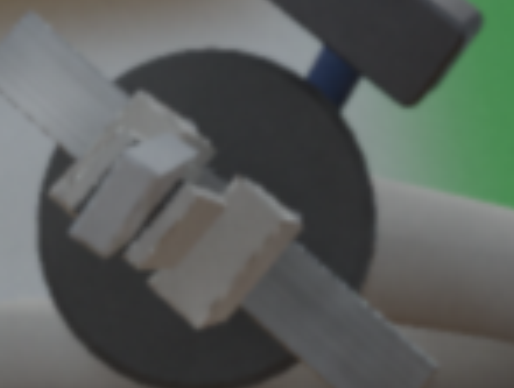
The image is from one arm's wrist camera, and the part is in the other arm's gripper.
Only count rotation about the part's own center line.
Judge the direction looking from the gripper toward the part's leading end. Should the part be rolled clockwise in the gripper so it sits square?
no
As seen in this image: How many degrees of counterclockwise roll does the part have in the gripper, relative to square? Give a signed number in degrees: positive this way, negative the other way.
6
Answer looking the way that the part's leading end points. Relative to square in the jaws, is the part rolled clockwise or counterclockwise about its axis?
clockwise
